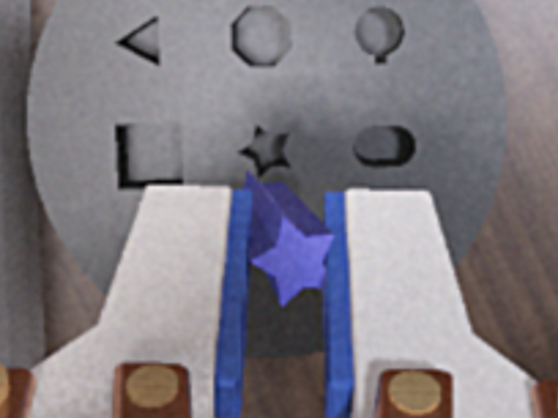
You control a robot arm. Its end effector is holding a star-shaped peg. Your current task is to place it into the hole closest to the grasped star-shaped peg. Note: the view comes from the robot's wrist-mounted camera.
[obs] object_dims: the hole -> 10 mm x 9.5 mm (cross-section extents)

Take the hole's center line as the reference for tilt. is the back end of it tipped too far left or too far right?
right

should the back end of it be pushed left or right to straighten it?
left

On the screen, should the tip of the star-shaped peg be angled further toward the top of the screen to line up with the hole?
Yes

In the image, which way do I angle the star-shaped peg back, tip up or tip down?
Tip up

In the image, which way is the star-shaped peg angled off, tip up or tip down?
Tip down

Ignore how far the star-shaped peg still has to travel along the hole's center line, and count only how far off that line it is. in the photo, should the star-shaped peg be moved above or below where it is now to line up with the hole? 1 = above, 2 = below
1

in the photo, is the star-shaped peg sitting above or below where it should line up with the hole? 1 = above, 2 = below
2
